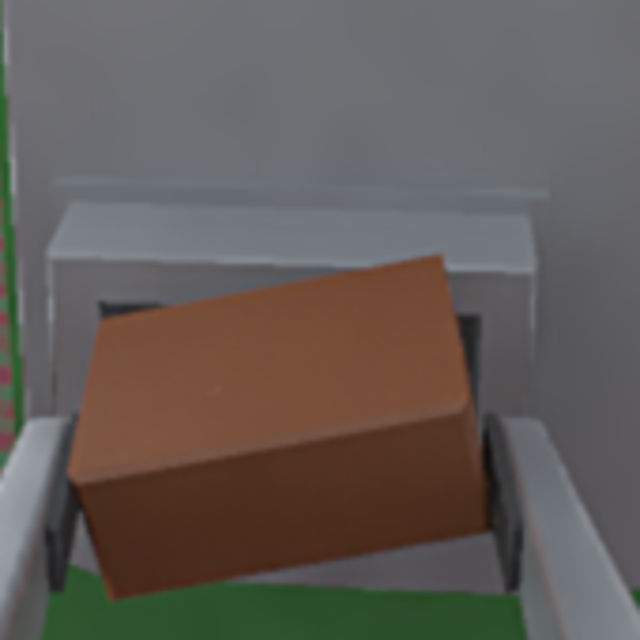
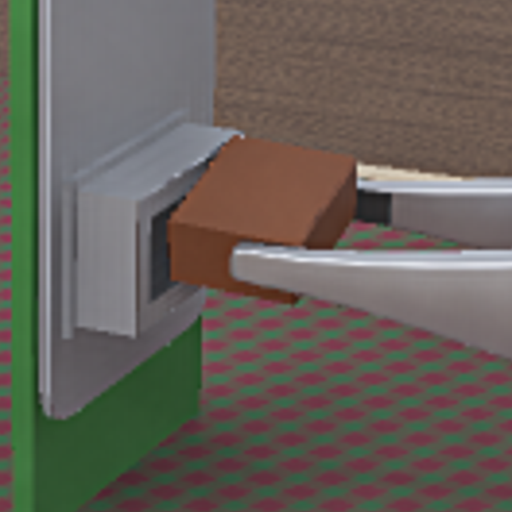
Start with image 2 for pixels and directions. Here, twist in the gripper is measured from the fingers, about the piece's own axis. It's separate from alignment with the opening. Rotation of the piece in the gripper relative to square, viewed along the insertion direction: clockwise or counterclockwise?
Counterclockwise

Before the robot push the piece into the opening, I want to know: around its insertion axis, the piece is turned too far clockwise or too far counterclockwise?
Too far counterclockwise

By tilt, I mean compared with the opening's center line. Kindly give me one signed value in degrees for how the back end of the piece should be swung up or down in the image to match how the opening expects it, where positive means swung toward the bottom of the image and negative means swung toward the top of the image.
-2°

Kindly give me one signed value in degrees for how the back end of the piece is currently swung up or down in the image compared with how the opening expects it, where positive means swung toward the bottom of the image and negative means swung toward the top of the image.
+2°

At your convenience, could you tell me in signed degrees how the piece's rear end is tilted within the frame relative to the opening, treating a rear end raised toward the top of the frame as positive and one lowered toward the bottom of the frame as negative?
-2°

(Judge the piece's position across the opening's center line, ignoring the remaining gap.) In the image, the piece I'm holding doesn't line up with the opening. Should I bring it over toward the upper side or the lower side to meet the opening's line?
lower

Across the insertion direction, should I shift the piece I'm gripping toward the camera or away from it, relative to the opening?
I should shift it away from the camera.

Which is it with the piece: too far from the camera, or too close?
Too close to the camera, 2.3 mm.

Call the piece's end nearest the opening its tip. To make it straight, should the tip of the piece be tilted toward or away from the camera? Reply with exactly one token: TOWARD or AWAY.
AWAY

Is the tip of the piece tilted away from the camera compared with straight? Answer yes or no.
no
